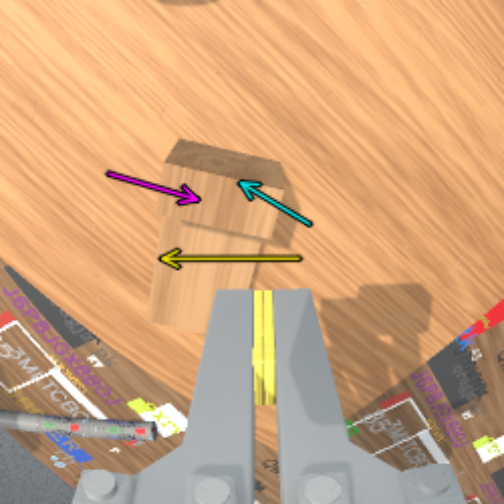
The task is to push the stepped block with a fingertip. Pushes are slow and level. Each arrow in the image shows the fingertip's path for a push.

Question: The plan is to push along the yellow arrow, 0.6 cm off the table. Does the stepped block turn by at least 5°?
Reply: Yes

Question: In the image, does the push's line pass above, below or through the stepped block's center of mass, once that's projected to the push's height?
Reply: Below it

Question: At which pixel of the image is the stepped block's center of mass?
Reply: [212, 225]
